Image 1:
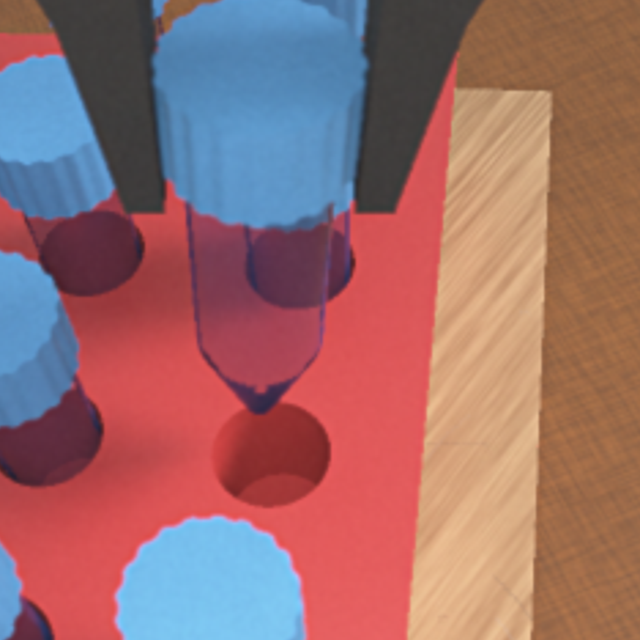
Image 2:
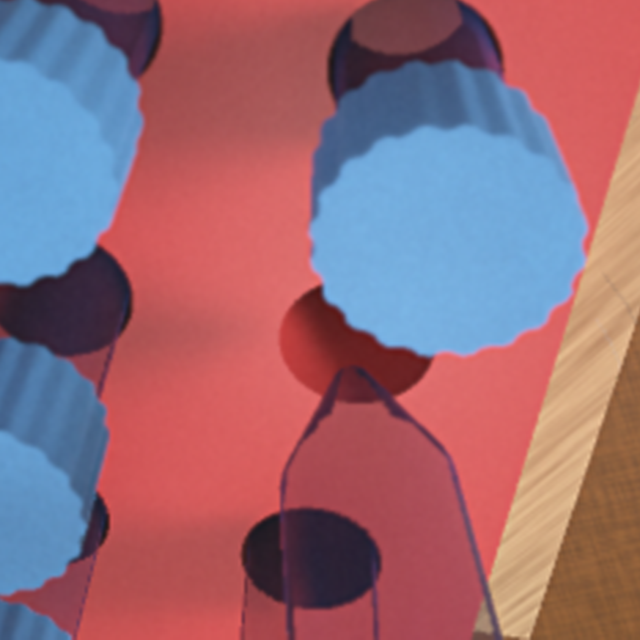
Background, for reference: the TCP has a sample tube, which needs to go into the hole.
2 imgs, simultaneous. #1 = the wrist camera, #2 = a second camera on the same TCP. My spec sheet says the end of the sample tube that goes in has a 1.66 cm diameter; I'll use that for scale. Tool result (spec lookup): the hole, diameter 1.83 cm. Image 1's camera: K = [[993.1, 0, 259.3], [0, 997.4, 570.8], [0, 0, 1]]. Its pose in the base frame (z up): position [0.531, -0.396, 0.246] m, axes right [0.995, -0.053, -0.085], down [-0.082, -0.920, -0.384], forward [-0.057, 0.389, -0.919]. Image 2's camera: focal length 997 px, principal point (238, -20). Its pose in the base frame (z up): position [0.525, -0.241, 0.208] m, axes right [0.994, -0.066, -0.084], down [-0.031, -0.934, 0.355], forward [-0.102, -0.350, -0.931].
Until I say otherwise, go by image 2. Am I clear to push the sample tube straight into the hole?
Not yet. Swing the sample tube's tail end 5 degrees left and 4 degrees farther from the camera, pivoting on its leading end. Shift the sample tube 0.8 mm right and 2.9 mm farther from the camera. Then guide it straight in.

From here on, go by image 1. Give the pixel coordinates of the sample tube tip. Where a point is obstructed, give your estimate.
(259, 403)

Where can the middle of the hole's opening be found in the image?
(271, 453)

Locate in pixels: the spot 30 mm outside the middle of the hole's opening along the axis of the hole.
(252, 333)

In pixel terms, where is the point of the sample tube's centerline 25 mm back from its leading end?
(259, 278)

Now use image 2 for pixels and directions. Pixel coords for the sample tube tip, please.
(351, 382)

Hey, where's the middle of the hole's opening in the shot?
(357, 342)

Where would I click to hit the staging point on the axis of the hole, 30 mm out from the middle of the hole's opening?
(365, 577)

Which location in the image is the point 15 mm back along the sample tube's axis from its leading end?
(369, 491)

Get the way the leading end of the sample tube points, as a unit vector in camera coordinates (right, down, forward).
[0.00, -0.29, 0.96]

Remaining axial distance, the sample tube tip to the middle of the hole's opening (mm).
9.5 mm

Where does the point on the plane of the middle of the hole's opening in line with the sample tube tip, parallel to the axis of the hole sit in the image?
(349, 322)

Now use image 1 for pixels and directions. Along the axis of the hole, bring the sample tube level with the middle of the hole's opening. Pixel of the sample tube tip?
(264, 436)
